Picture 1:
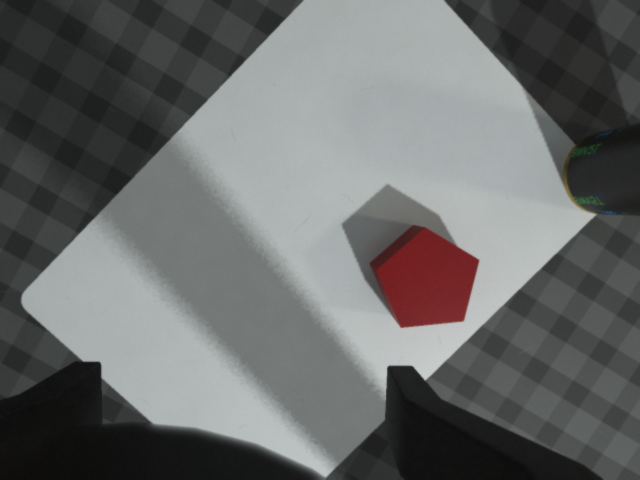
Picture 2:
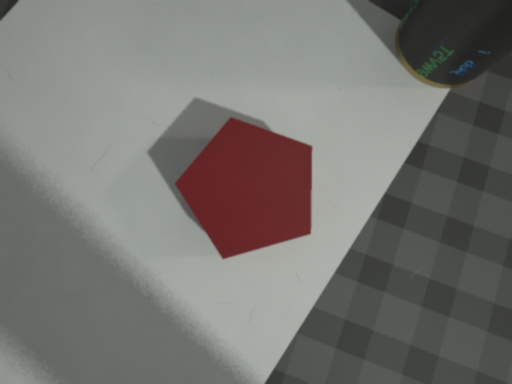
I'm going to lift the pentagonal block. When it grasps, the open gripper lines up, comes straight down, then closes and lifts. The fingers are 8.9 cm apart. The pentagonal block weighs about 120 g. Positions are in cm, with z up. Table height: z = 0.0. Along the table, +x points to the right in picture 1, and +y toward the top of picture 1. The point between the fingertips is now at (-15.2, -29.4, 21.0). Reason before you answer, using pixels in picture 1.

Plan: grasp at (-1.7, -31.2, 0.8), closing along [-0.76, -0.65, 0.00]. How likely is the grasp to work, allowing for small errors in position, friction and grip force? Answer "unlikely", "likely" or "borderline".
Open fingertips: (407, 336) and (493, 265)
Their height above the table: 0.8 cm
Way in: clear.
The fingers overlap it by 2.7 cm from their tips.
They meet a corner or a slope.
That's too steep for friction to hold.
Answer: unlikely
